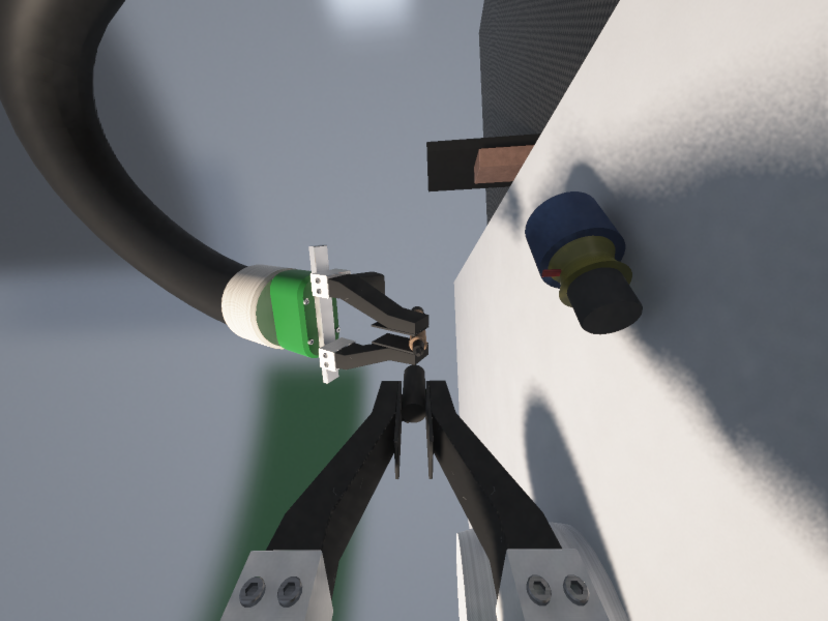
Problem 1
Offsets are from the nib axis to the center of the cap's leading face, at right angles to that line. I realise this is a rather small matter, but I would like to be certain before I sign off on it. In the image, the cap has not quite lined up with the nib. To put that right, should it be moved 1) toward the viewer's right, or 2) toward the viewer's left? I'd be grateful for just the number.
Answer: 1
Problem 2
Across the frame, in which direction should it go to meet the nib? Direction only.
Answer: right
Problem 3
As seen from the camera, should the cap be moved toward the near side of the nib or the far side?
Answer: near
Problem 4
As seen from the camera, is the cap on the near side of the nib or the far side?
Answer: far
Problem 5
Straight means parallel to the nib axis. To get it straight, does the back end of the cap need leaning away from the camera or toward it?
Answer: Toward the camera
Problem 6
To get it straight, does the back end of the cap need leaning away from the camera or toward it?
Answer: Toward the camera
